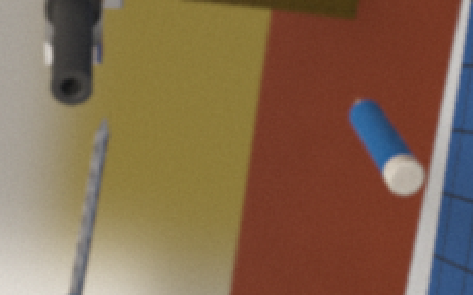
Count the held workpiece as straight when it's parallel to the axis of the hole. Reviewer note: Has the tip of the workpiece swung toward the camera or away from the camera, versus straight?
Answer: The tip has swung 22° toward the camera.
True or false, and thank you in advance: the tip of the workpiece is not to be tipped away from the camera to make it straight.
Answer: False
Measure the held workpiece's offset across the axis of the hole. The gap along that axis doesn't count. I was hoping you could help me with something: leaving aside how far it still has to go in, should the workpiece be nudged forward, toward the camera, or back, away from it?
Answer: forward
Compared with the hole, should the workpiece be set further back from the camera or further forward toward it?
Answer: Further forward
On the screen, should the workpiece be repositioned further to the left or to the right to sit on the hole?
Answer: It should be repositioned further to the left.
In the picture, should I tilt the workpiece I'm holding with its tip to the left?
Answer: Yes
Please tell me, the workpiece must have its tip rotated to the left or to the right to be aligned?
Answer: To the left.
